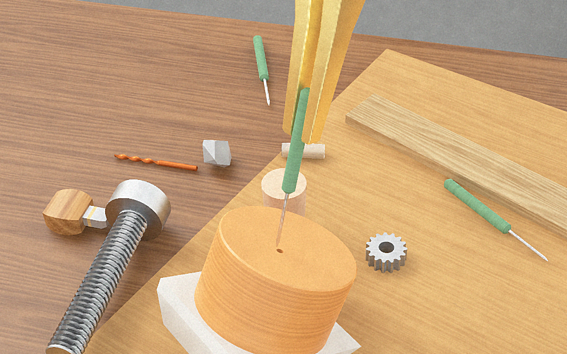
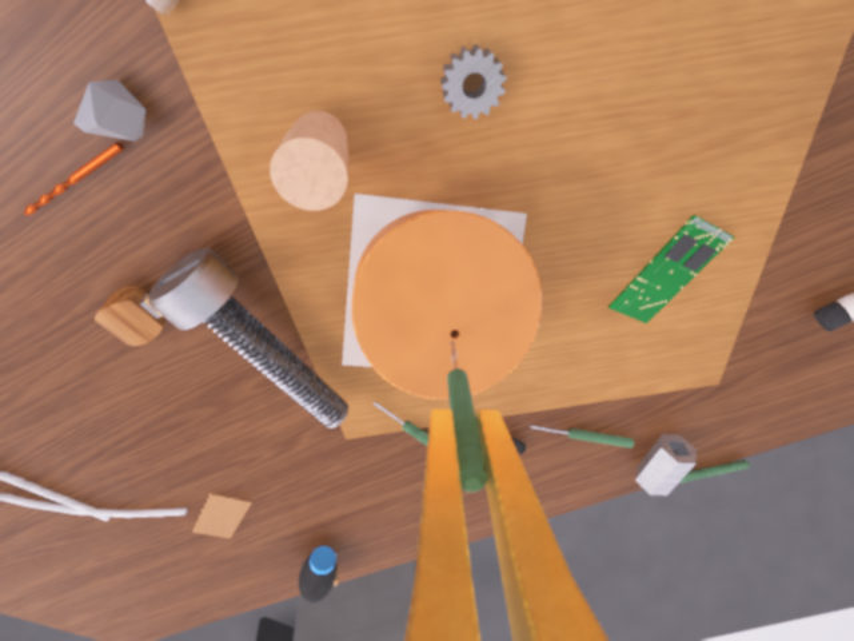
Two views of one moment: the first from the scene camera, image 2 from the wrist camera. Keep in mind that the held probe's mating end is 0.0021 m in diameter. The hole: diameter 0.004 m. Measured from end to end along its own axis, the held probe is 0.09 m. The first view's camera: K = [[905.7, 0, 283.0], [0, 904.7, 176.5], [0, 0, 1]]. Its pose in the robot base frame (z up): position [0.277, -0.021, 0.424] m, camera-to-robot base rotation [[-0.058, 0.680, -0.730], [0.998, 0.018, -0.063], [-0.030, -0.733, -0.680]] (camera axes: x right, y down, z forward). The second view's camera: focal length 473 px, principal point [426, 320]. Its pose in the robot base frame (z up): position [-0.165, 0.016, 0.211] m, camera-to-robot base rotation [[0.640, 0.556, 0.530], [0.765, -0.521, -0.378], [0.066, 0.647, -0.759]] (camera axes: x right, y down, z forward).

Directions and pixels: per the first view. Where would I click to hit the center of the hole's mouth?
[280, 250]
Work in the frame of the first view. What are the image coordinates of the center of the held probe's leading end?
[276, 246]
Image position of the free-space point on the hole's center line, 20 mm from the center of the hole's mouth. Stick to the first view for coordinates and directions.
[292, 219]
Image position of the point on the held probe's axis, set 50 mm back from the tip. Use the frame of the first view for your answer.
[293, 162]
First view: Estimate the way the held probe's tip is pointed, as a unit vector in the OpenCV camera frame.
[-0.18, 0.89, 0.42]
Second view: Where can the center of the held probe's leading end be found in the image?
[451, 340]
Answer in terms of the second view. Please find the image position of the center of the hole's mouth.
[454, 334]
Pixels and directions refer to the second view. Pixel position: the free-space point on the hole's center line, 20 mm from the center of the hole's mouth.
[464, 348]
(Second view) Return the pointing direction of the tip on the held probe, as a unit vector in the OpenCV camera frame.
[0.00, -0.33, 0.94]
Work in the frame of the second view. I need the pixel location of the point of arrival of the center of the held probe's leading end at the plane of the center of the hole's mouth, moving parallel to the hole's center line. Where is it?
[450, 339]
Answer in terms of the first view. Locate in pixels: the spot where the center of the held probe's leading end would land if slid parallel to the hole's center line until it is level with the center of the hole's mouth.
[275, 250]
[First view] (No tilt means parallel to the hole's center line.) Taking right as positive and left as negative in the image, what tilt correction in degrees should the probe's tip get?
-9°
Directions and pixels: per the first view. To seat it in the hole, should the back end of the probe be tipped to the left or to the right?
right
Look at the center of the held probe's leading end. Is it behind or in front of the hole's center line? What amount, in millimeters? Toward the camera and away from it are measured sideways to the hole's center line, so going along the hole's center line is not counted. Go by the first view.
in front, 1.0 mm
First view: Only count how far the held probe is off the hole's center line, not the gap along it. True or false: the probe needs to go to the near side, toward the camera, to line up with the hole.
False
